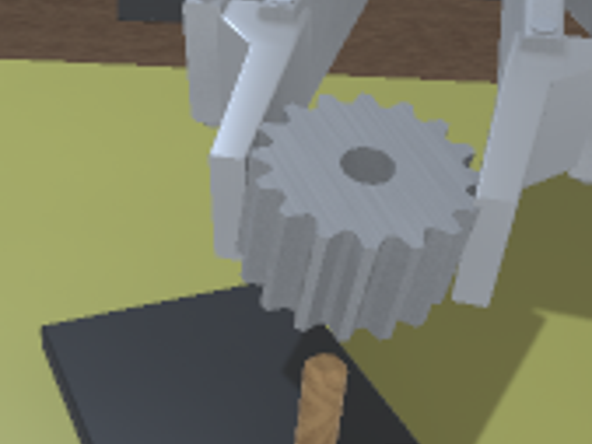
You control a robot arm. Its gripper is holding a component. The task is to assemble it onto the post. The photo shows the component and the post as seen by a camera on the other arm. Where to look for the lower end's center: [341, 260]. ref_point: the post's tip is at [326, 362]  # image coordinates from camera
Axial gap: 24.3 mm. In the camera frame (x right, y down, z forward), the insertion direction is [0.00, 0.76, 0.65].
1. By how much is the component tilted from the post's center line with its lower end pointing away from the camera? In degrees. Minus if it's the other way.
12
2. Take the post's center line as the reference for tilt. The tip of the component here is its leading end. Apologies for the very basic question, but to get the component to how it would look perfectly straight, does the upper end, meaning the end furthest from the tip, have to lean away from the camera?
Yes
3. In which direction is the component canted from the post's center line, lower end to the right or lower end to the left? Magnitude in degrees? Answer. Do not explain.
Left, 6 degrees
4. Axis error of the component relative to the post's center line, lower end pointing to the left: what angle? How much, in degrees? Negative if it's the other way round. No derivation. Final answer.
6
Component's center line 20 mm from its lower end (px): [366, 173]
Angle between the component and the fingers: 88 degrees
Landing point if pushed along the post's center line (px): [327, 365]
